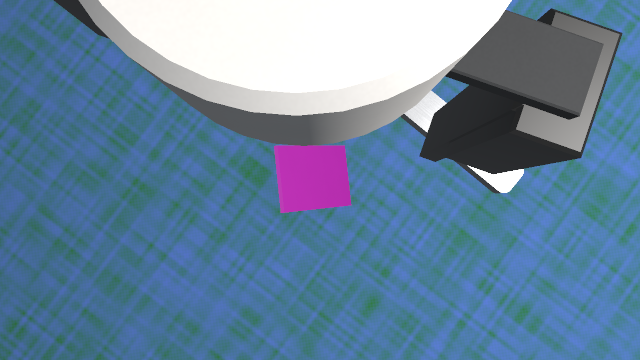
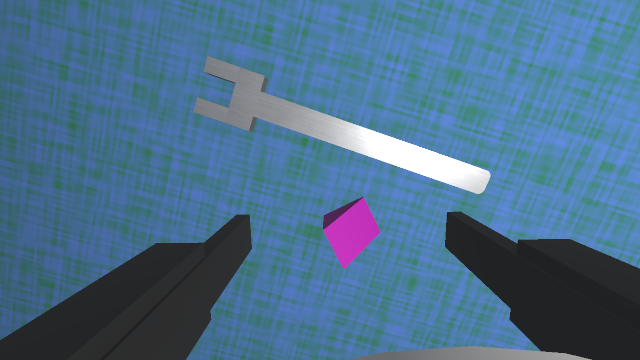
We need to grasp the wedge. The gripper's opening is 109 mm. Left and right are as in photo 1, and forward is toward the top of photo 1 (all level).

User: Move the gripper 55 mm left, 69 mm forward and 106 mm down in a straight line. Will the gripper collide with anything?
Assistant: Yes
